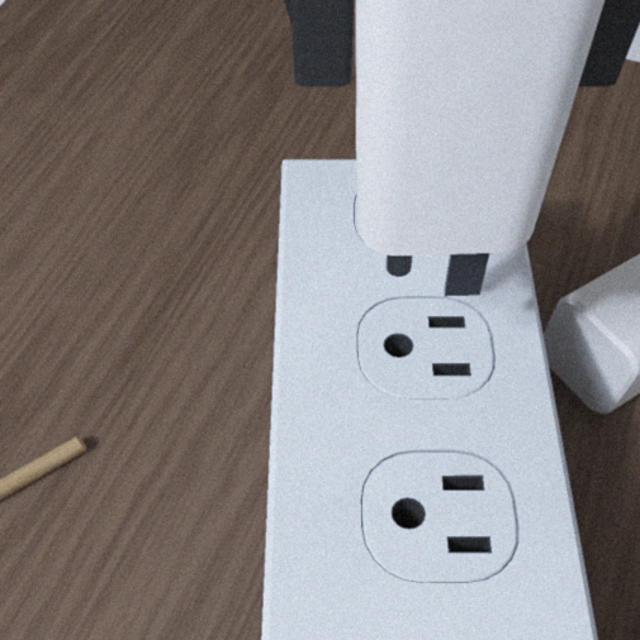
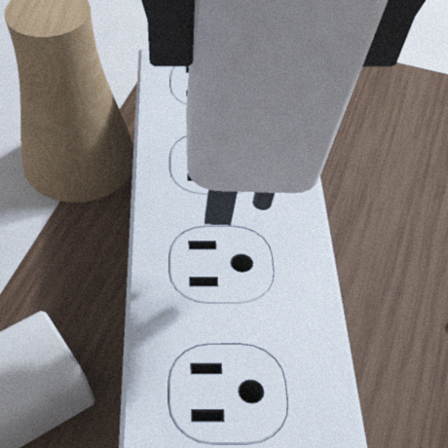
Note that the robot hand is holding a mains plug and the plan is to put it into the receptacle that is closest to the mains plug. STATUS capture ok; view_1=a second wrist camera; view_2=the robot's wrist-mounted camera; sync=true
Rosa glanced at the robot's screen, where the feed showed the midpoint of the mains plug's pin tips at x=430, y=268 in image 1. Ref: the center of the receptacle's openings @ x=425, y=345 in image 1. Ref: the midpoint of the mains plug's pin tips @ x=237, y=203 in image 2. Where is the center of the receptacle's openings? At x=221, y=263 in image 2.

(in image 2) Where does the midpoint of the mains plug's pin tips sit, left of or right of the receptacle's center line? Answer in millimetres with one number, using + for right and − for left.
+2

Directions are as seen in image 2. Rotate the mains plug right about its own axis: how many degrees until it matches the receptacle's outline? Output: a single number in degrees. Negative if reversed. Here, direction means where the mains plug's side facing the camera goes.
0

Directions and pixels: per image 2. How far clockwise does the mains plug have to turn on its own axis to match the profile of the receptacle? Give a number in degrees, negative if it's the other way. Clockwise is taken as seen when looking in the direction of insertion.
0

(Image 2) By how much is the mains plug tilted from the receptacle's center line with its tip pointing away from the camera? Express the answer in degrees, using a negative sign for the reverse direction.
0
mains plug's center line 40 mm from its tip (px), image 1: x=460, y=46
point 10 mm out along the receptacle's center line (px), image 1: x=431, y=315
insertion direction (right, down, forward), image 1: [0.00, 0.44, 0.90]
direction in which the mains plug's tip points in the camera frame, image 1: [0.04, 0.43, 0.90]
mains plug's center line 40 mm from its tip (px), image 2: x=273, y=32
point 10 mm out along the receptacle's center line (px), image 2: x=224, y=239
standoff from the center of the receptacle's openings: 23 mm
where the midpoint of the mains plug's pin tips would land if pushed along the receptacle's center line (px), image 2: x=228, y=263
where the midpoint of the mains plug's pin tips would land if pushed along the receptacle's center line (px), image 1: x=415, y=345

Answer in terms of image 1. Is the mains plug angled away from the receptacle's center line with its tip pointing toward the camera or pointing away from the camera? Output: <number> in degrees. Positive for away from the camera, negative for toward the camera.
+1
